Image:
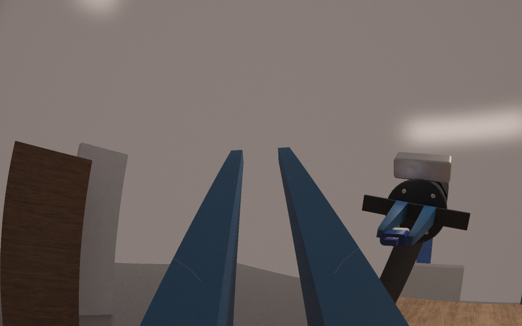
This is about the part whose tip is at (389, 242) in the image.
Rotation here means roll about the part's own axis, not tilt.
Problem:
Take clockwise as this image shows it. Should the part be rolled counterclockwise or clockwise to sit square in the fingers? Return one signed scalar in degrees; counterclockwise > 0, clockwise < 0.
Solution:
-9
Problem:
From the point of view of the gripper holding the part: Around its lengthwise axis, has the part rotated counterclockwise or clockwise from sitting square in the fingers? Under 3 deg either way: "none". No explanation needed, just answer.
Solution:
clockwise
